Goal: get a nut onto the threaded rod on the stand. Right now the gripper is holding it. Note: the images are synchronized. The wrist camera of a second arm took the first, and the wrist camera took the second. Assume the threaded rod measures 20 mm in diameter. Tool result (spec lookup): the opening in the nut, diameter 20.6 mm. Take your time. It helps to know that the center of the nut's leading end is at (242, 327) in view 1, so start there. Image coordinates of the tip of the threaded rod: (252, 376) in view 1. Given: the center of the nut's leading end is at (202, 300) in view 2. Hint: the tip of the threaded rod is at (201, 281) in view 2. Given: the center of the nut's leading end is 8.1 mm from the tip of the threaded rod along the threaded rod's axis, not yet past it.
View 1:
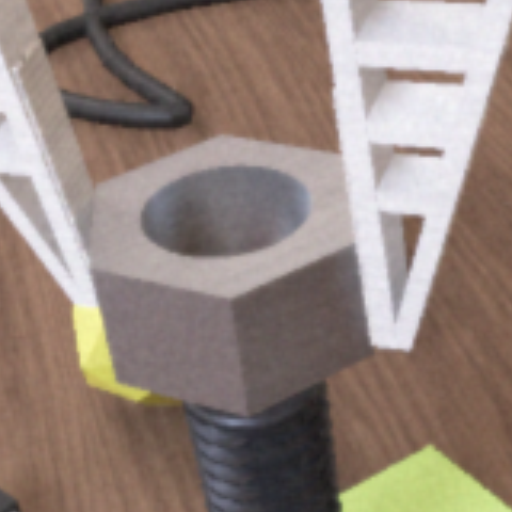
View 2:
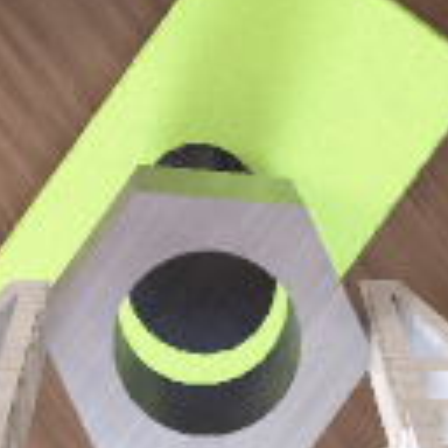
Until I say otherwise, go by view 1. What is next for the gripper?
It's lined up and straight, so slide it straight on.
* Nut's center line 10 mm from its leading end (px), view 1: (233, 260)
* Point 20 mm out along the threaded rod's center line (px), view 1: (229, 245)
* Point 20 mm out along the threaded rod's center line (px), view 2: (203, 327)
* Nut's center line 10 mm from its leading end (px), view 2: (205, 325)
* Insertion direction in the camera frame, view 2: [0.00, -0.05, 1.00]
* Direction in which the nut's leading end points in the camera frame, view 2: [-0.02, -0.05, 1.00]
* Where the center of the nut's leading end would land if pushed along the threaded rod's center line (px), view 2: (201, 283)
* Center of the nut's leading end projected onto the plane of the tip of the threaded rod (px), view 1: (251, 377)
